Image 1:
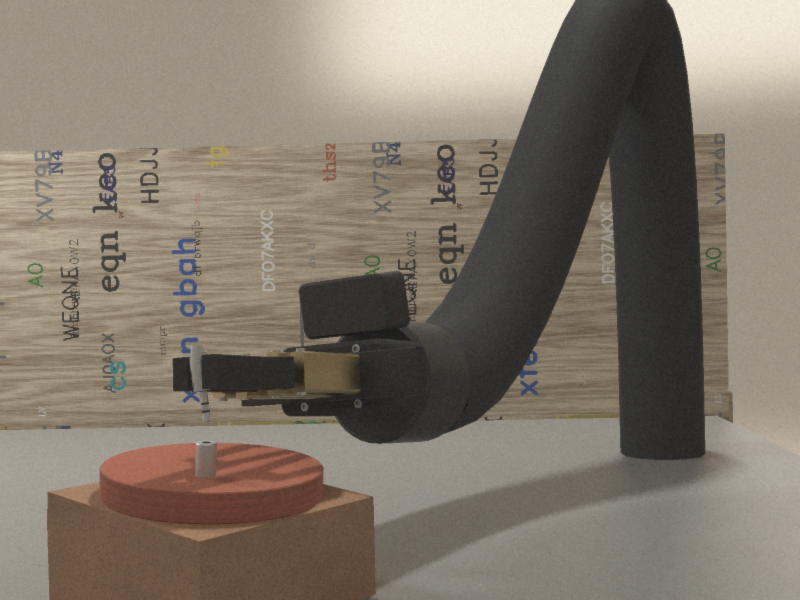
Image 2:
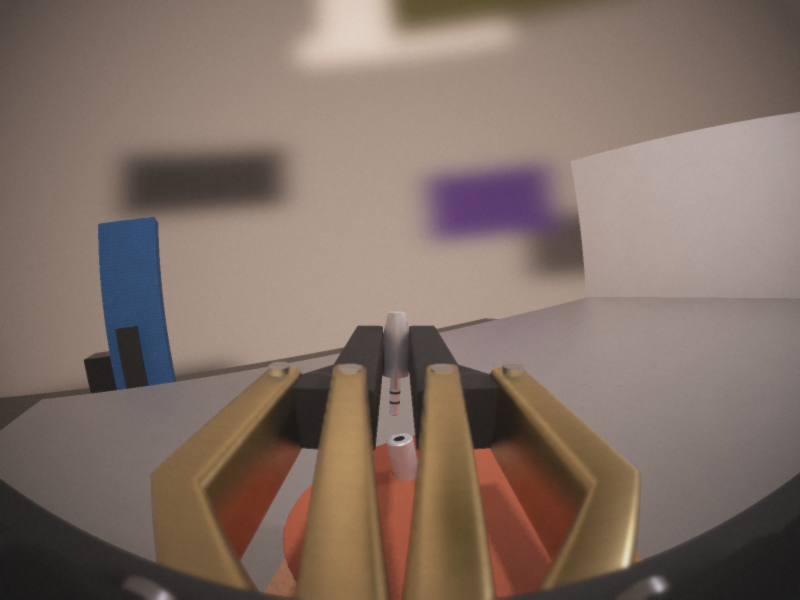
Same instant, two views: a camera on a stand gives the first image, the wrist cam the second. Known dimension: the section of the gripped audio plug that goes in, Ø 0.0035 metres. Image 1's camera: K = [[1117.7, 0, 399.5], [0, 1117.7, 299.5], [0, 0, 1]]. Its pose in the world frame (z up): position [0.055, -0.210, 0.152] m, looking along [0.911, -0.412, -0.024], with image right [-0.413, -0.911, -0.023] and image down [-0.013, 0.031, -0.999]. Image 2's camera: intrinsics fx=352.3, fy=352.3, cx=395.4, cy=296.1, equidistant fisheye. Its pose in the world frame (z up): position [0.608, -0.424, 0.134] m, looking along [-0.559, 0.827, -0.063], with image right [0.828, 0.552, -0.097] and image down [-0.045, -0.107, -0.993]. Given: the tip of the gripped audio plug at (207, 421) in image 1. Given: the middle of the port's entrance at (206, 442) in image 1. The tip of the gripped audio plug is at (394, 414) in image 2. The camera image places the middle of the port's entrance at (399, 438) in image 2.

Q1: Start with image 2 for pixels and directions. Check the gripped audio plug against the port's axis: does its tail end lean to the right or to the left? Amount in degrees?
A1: 12° right

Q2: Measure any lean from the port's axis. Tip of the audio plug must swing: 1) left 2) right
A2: 2

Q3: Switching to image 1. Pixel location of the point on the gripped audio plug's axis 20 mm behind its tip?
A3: (201, 377)

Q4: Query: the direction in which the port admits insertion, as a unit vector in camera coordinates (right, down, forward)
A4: [-0.04, 1.00, 0.08]

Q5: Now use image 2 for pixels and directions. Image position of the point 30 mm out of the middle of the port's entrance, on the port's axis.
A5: (383, 356)

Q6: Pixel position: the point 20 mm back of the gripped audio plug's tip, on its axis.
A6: (395, 356)

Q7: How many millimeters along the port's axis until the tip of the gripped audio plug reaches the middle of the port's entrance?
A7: 9 mm

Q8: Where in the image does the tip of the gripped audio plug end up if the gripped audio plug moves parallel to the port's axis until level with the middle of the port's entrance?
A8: (399, 438)

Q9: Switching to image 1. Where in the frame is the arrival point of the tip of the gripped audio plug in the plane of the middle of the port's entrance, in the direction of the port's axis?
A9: (206, 442)
